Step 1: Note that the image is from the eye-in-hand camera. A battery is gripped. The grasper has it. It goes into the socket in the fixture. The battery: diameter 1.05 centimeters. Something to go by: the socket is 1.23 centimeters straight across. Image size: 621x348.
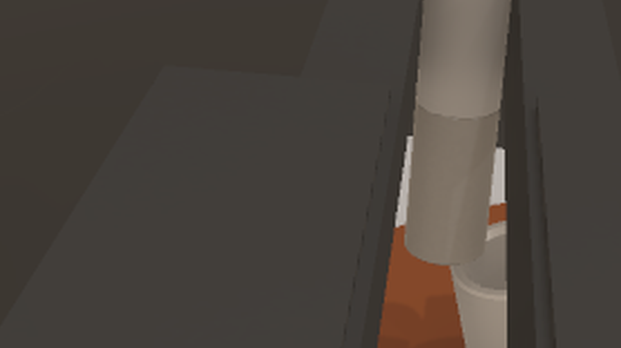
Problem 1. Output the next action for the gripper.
Swing the battery's upper end 14° to the left and 7° nearer to the camera, pivoting on its tip. Shift the battery 0.9 cm to the right. Then push it straight in.
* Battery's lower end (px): (444, 246)
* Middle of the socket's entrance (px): (513, 255)
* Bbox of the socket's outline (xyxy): [466, 227, 559, 285]
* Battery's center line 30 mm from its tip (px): (464, 29)
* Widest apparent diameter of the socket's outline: 94 px
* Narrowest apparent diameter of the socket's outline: 57 px
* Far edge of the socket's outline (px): (507, 228)
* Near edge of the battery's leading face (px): (448, 266)
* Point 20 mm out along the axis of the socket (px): (491, 127)
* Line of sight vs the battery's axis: 61°
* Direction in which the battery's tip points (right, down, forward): [-0.10, 0.94, 0.33]
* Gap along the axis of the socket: 0.4 cm
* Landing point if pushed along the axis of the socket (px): (449, 269)
